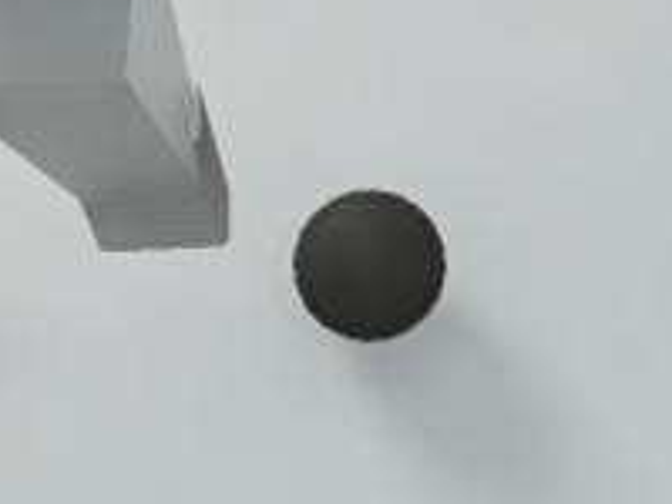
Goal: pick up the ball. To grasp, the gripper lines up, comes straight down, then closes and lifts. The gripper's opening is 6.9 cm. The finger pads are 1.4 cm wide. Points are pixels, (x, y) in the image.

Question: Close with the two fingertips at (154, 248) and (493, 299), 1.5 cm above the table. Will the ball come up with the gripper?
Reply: Yes.
